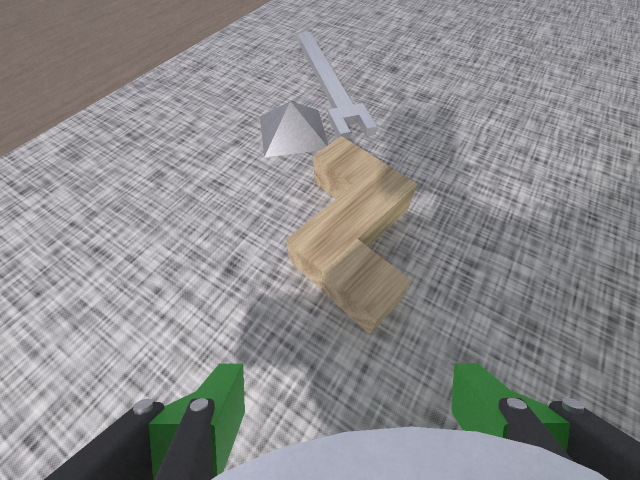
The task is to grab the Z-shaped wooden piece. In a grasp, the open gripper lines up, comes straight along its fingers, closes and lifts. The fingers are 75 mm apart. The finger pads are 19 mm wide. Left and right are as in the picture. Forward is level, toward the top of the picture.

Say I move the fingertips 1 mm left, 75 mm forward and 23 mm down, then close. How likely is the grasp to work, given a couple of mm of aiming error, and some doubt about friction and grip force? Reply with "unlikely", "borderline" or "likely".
borderline

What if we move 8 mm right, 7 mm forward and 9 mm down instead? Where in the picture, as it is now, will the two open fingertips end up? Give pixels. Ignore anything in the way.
(270, 372) and (459, 372)

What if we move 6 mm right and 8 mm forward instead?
(263, 365) and (464, 365)

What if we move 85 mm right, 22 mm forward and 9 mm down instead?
(455, 333) and (633, 333)

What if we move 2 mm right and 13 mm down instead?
(255, 393) and (444, 392)

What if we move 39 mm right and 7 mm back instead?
(352, 410) and (568, 410)
